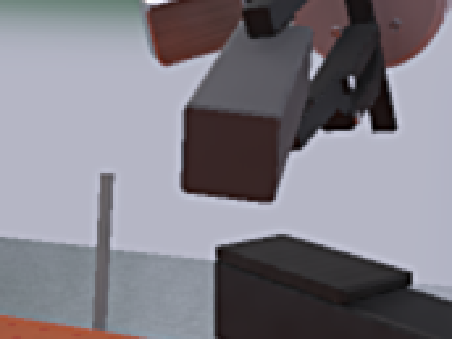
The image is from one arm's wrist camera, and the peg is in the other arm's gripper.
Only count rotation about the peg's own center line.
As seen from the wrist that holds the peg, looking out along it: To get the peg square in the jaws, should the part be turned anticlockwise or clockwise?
clockwise
